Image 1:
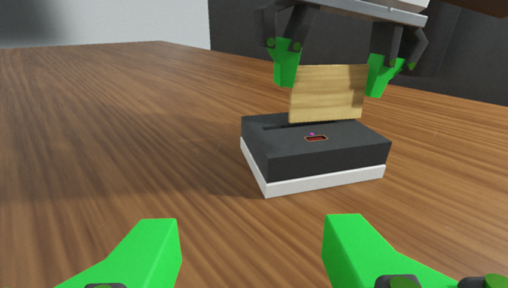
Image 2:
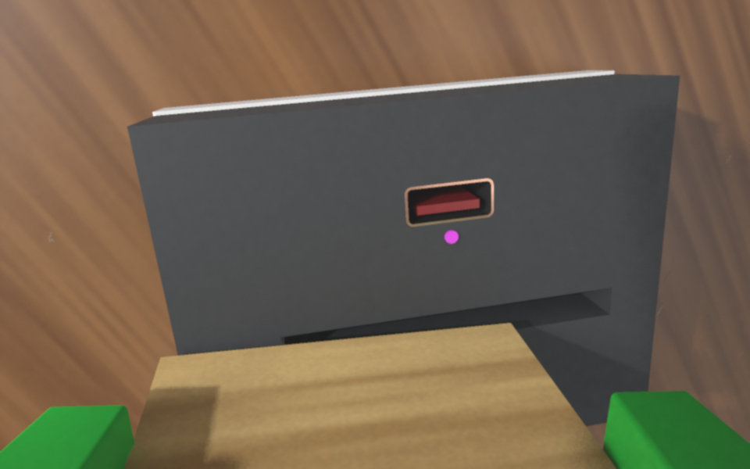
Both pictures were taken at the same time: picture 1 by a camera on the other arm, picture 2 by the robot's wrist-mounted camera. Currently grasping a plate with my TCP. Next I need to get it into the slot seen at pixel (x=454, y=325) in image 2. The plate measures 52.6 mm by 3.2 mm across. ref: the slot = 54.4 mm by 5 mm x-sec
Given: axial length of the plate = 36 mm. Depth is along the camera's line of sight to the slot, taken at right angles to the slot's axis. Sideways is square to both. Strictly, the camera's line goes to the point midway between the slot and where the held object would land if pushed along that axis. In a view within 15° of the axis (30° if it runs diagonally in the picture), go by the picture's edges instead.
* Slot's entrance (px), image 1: (301, 124)
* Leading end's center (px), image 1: (325, 119)
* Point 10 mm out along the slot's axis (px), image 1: (302, 110)
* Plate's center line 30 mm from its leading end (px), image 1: (330, 74)
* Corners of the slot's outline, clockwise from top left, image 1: (261, 127), (334, 119), (338, 122), (264, 130)
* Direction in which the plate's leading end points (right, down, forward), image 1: [0.00, 0.93, 0.37]
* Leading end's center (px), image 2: (344, 347)
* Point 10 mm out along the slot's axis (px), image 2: (475, 357)
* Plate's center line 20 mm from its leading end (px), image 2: (364, 448)
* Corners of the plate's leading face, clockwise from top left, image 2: (160, 356), (510, 322), (508, 339), (164, 374)
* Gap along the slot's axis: 2.0 mm
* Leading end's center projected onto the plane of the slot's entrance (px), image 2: (343, 340)
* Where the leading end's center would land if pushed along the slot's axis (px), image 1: (324, 122)
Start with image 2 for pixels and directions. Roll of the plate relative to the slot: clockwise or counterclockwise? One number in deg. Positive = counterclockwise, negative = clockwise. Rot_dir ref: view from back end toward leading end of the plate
-3
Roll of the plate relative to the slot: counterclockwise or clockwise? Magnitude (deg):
Clockwise, 3°
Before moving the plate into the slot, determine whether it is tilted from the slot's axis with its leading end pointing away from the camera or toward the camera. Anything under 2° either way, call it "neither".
Toward
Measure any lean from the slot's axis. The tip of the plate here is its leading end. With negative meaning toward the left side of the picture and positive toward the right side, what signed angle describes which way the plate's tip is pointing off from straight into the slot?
+2°
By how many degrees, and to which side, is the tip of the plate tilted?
2° to the right
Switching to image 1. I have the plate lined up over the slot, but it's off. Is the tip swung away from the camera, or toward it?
Toward the camera.
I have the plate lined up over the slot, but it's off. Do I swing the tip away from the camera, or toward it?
Away from the camera.
